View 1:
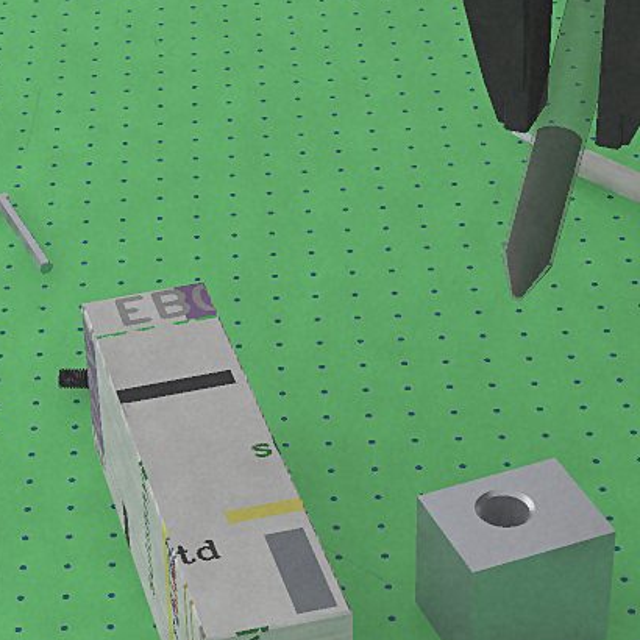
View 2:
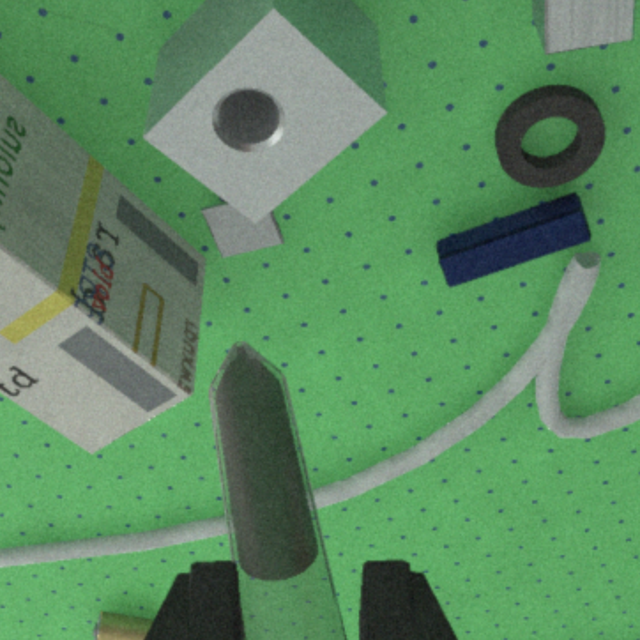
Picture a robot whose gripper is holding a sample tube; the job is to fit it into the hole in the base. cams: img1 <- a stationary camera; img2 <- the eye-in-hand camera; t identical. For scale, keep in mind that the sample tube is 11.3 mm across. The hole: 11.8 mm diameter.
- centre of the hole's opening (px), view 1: (504, 508)
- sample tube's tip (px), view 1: (516, 297)
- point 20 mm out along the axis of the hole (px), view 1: (507, 442)
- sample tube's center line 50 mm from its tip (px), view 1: (570, 97)
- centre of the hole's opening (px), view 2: (248, 120)
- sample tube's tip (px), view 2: (240, 348)
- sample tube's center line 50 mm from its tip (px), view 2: (290, 617)
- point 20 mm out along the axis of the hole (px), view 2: (245, 182)
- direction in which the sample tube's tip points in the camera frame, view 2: [-0.15, -0.63, 0.76]
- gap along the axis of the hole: 61.6 mm
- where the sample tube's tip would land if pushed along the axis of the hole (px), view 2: (251, 122)
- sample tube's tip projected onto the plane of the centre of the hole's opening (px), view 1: (506, 509)
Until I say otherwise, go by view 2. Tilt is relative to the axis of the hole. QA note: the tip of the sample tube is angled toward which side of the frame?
Left
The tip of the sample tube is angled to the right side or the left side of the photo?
It is angled to the left side.
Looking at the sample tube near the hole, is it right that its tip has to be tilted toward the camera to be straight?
Yes
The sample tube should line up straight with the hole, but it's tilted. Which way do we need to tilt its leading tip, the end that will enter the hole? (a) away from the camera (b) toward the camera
b
